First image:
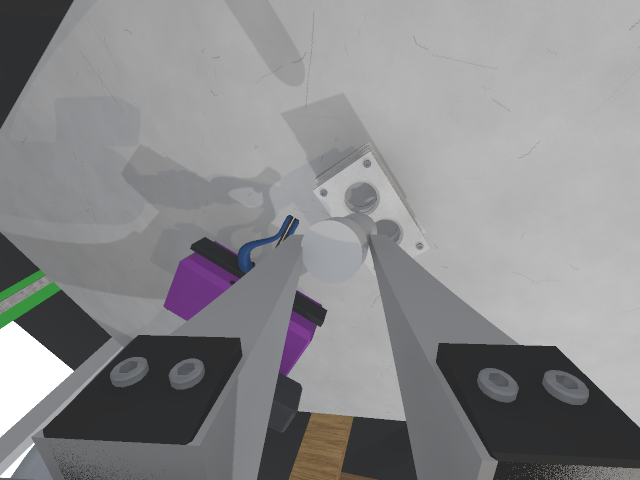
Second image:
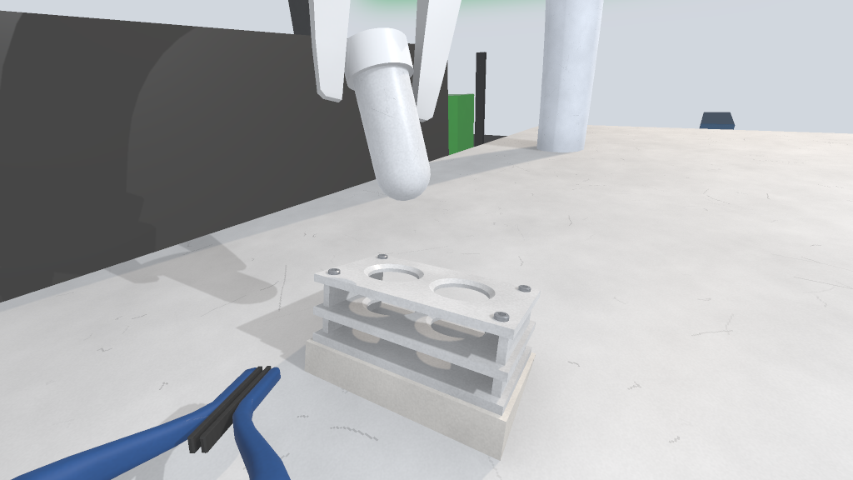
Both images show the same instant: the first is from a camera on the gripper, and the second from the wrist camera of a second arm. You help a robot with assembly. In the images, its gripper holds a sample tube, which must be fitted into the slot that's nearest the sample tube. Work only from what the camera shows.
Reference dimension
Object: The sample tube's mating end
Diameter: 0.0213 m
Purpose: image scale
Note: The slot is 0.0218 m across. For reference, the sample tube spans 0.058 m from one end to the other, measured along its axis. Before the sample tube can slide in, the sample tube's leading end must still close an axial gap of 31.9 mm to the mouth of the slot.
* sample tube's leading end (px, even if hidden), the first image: [361, 229]
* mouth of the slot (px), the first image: [360, 198]
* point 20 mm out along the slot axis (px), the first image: [360, 208]
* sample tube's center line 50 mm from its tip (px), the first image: [336, 248]
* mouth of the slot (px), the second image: [394, 272]
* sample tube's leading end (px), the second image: [409, 199]
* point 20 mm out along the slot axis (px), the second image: [397, 226]
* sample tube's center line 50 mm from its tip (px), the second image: [378, 69]
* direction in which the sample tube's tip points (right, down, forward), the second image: [0.23, 0.97, 0.10]
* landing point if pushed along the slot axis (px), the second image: [403, 278]
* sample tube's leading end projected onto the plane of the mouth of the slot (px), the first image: [361, 210]
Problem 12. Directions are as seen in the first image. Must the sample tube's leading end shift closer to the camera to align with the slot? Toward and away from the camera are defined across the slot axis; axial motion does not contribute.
yes
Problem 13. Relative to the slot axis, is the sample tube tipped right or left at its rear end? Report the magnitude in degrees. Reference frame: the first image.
left, 12 degrees
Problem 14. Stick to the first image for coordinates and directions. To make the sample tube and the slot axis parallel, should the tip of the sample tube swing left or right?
left
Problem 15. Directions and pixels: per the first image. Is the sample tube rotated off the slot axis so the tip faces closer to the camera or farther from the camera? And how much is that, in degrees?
farther, 14 degrees
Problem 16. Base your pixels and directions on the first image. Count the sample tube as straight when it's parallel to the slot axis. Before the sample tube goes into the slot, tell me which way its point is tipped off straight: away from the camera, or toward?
Away
